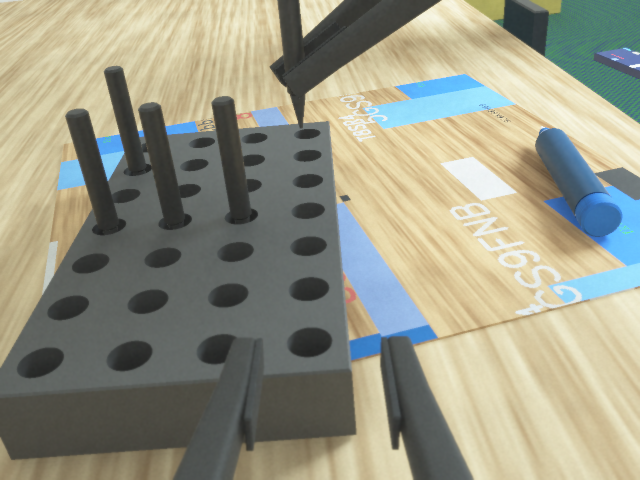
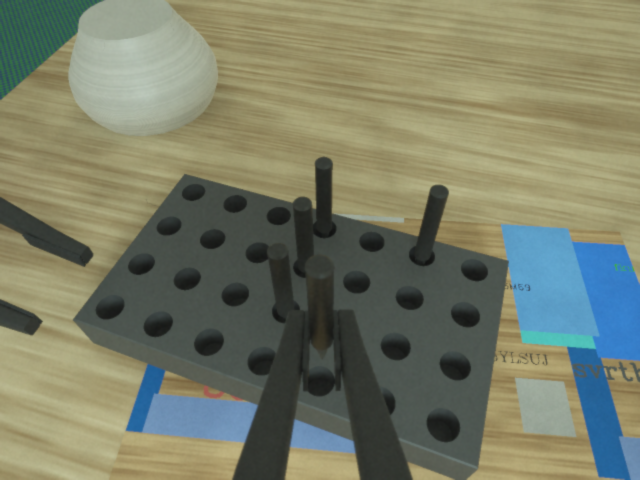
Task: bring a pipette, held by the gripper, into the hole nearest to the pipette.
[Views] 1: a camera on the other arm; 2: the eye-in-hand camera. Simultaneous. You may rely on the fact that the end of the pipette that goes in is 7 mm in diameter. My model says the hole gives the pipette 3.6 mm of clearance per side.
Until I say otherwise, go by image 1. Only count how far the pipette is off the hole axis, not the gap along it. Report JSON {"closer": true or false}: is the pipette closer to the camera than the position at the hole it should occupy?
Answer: {"closer": false}
